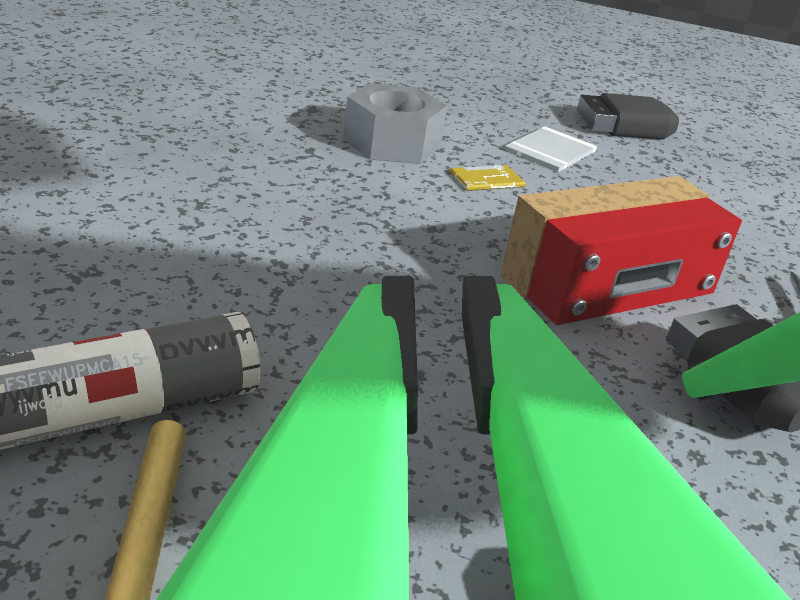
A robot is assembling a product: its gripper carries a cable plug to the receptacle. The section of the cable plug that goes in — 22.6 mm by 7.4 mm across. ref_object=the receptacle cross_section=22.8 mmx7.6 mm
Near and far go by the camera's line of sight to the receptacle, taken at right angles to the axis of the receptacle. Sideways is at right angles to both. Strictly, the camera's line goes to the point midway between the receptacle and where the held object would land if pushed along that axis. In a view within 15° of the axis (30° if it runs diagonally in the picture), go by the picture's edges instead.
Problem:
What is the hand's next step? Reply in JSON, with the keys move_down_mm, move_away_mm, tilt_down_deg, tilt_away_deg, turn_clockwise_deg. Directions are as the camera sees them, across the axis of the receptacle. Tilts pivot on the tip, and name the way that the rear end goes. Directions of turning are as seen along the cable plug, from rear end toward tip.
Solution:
{"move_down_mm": 0.0, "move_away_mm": 0.0, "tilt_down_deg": 0, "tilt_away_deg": 0, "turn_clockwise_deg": 0}
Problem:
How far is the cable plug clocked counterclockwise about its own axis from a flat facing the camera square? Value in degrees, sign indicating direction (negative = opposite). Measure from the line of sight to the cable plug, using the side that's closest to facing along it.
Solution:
35
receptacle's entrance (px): [646, 278]
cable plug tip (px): [701, 321]
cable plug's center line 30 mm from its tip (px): [789, 392]
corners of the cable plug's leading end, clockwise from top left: [673, 317], [736, 303], [727, 325], [664, 340]
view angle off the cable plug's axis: 59°
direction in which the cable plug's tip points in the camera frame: [-0.45, -0.54, 0.71]
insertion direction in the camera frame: [-0.45, -0.54, 0.71]
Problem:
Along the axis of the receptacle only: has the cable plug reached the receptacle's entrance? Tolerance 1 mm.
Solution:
no
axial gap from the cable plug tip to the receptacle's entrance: 21.9 mm
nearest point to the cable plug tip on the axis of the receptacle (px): [701, 321]
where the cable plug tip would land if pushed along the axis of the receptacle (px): [646, 278]
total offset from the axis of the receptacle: 0.0 mm
